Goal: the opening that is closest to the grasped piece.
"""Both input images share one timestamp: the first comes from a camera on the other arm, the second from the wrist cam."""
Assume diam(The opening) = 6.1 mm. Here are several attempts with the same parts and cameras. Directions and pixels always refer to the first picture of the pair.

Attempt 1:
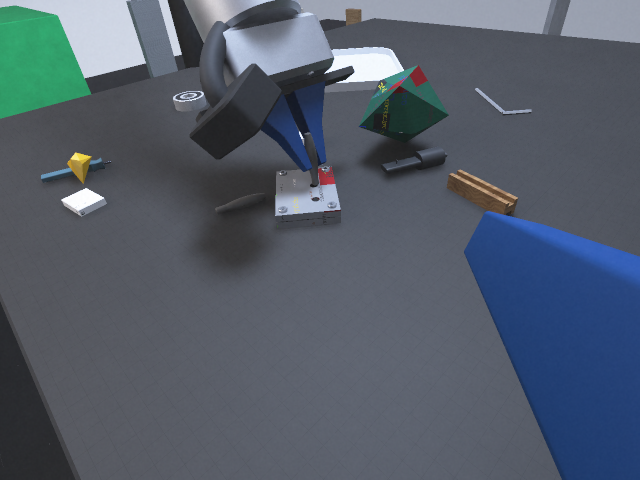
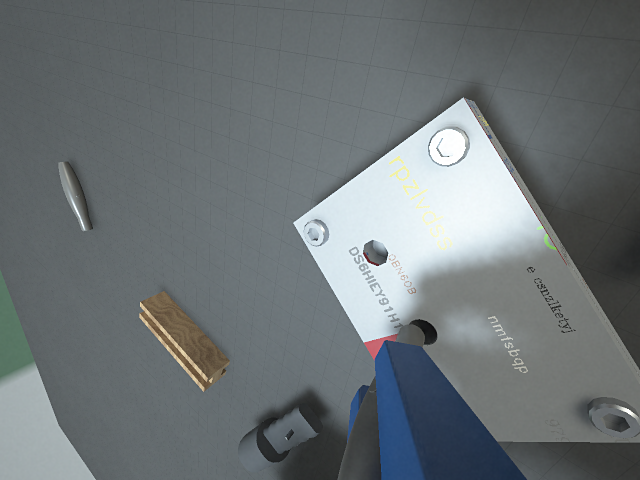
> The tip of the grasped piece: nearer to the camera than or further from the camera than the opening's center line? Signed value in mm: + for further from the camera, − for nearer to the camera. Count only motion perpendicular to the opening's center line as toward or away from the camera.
-1

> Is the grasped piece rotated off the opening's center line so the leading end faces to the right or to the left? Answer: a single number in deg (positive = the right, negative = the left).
4

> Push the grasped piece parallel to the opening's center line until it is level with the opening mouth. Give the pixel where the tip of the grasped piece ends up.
[315, 185]

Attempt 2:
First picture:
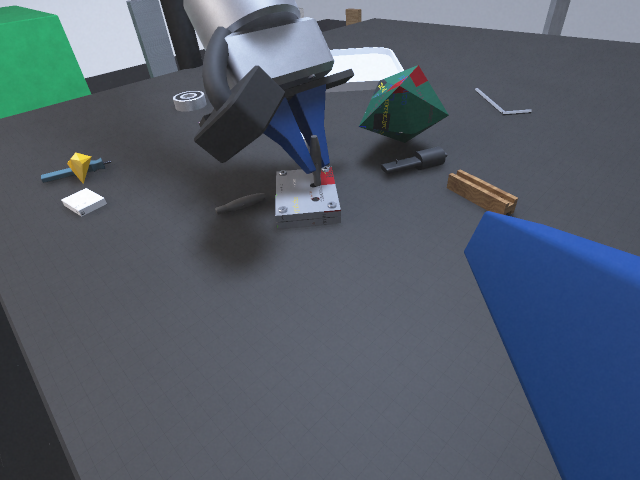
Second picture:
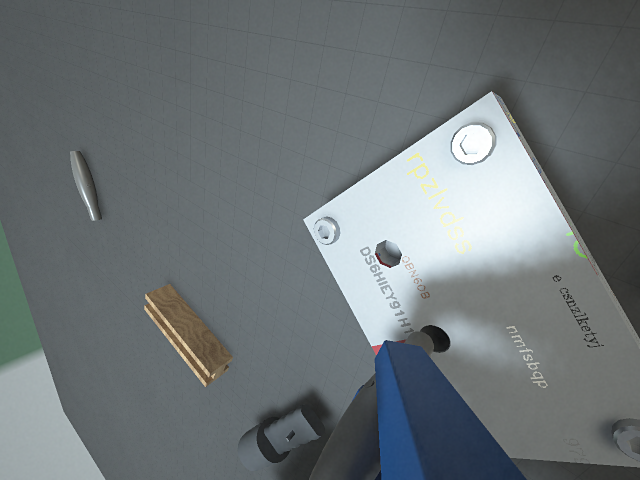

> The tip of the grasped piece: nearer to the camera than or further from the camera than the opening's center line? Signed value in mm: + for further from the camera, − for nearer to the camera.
0

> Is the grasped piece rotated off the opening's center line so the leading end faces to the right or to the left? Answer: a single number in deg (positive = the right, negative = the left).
0

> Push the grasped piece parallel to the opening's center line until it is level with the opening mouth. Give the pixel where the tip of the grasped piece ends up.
[317, 184]

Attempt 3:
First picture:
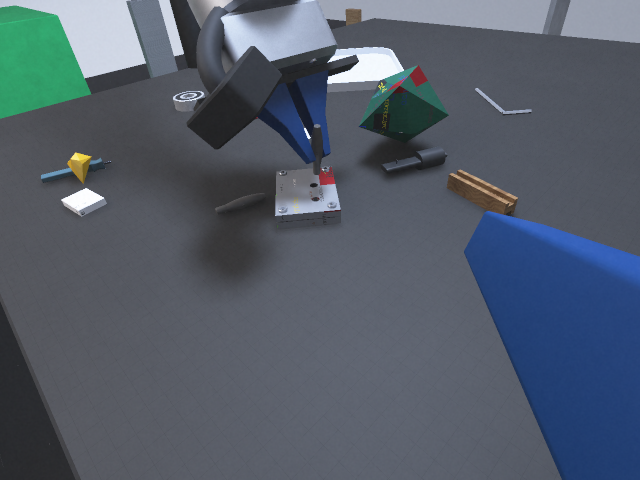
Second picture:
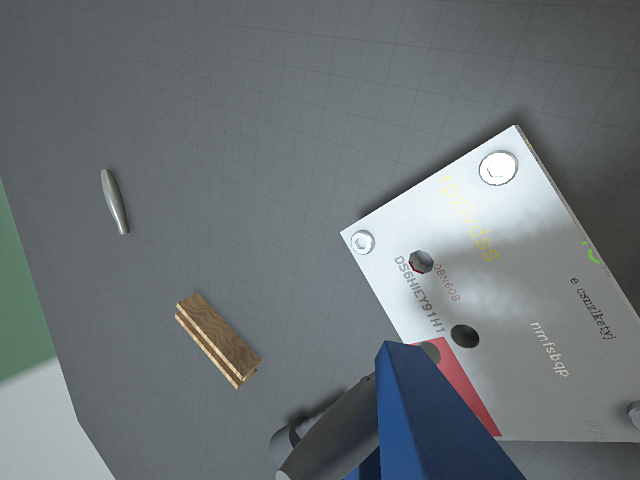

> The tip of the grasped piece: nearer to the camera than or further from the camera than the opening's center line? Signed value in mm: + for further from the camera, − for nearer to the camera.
-4

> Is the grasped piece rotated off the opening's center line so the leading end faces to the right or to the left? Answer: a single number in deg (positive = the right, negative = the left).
-4

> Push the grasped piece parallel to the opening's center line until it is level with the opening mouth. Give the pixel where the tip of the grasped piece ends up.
[317, 187]

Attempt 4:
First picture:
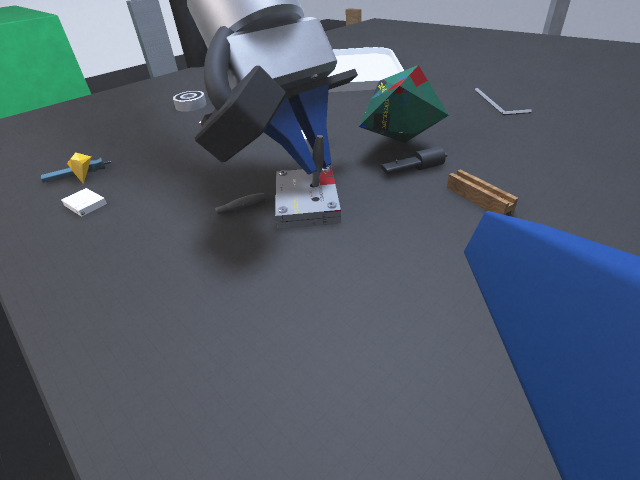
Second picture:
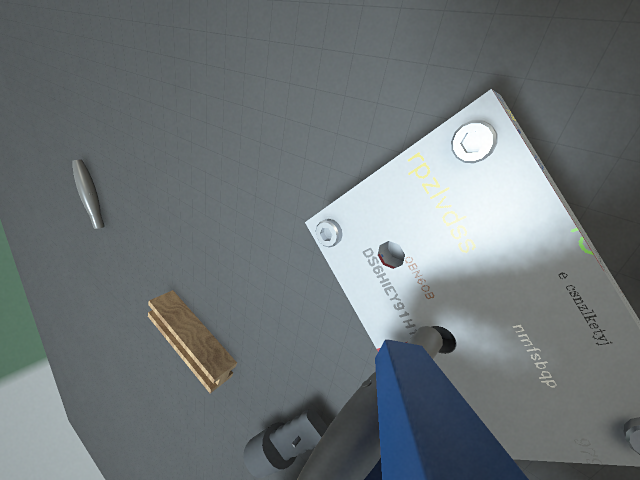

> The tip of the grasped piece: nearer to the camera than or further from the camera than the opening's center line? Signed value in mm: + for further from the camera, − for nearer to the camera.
-1

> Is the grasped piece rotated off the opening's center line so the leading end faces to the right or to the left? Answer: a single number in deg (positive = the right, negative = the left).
-9

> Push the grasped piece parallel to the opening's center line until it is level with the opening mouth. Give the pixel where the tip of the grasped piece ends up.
[315, 185]

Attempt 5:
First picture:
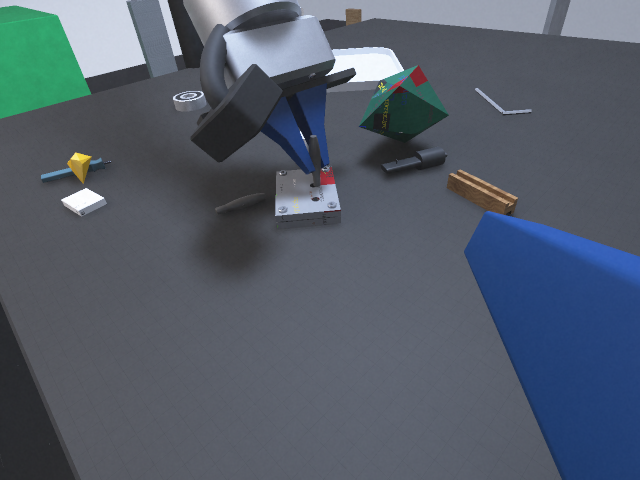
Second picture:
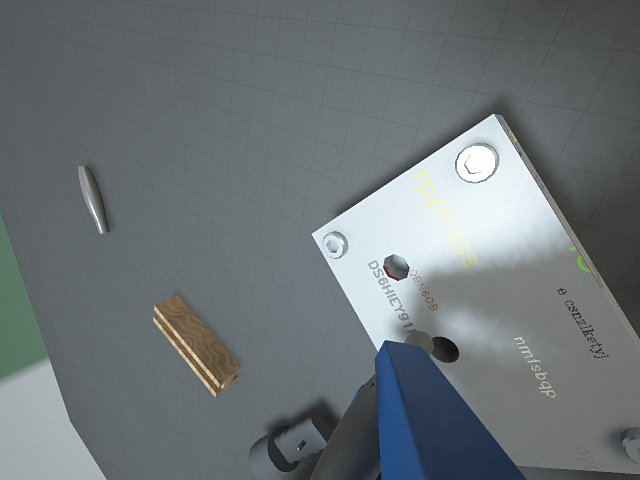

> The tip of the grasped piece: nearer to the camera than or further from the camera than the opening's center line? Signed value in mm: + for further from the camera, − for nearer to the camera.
-4

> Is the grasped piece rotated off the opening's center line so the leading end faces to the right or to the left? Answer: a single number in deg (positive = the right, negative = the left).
0

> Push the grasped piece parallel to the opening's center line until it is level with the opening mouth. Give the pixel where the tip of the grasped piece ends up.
[317, 187]

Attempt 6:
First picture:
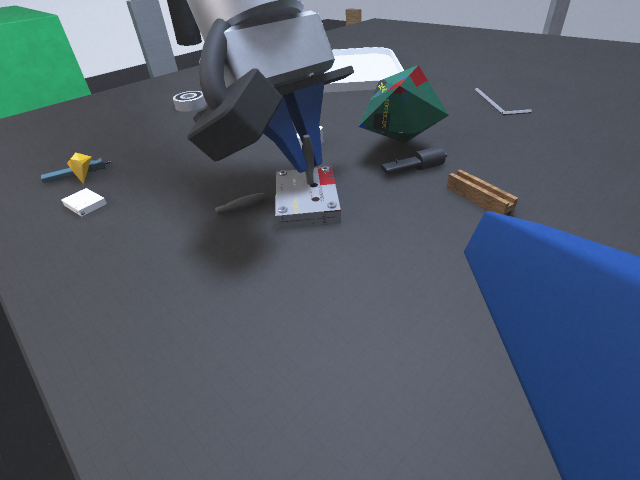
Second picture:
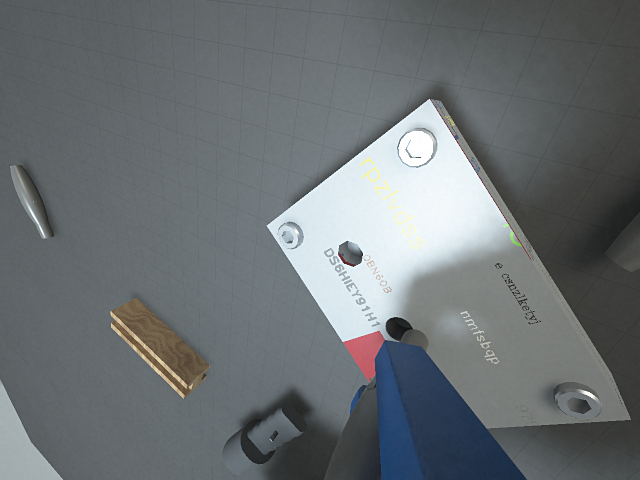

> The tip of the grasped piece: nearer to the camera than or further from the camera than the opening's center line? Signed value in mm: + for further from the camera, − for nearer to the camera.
3

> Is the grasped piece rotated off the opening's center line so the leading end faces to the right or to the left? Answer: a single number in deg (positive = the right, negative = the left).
0

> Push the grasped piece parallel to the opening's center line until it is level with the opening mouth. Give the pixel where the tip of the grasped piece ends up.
[310, 183]
